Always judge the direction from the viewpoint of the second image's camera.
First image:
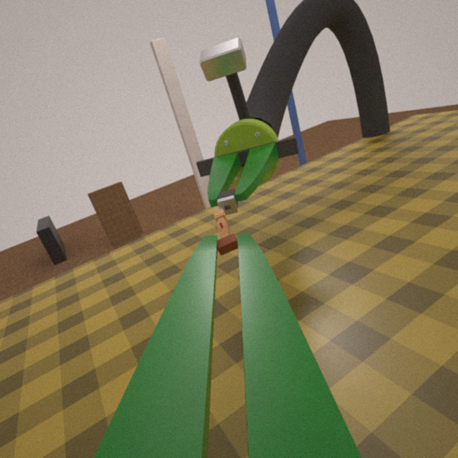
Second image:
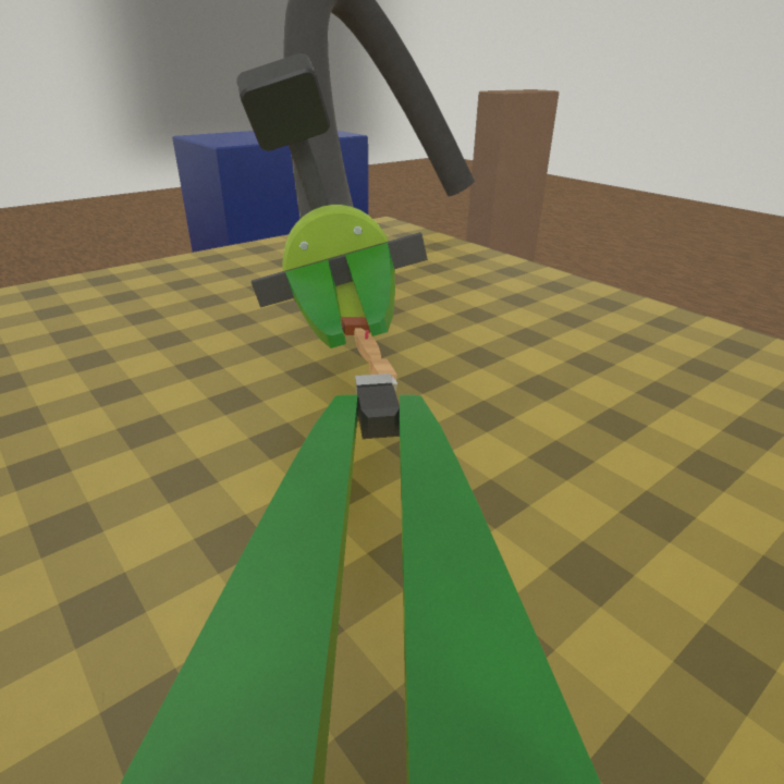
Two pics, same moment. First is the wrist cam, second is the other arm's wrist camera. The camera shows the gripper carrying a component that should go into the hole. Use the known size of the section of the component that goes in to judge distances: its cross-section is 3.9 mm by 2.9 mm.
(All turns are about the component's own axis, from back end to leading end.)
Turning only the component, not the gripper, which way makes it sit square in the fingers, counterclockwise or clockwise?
counterclockwise
